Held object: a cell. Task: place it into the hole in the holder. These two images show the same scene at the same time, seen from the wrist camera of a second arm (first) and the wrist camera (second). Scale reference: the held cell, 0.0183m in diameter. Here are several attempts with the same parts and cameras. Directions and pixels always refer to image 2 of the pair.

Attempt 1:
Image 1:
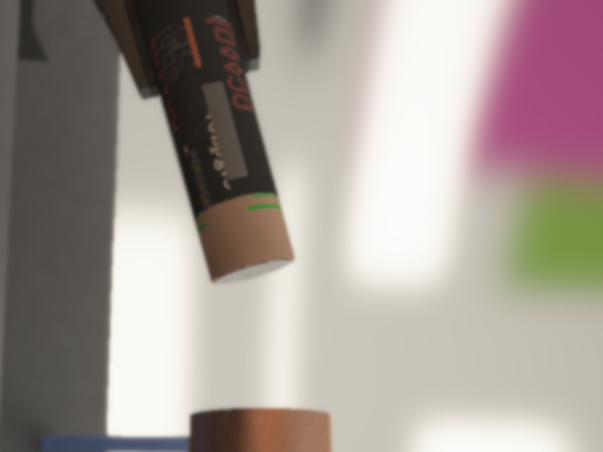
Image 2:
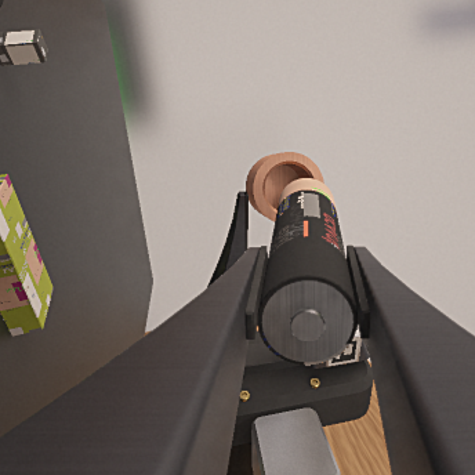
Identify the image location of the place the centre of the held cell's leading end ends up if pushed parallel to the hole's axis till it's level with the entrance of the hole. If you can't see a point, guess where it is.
[286, 198]

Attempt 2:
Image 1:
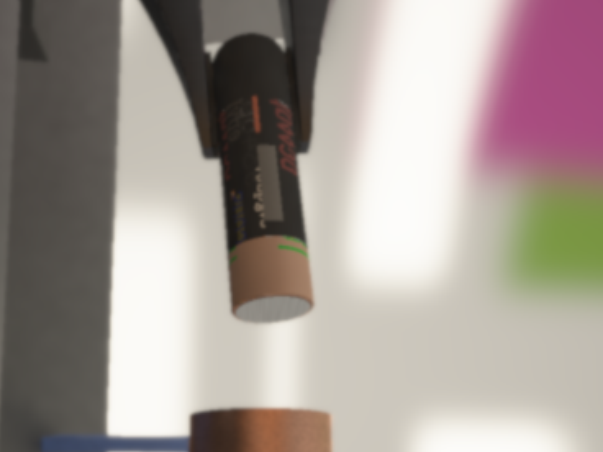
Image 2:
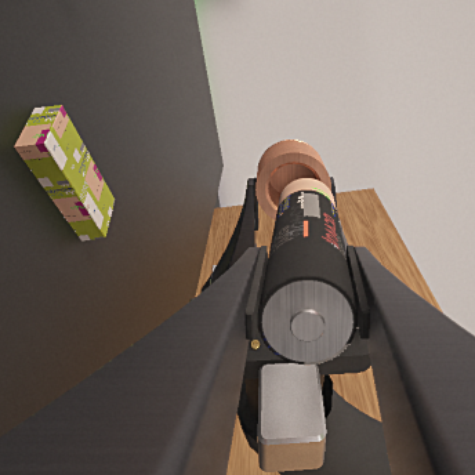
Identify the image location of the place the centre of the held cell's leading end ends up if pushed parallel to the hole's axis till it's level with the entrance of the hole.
[301, 182]
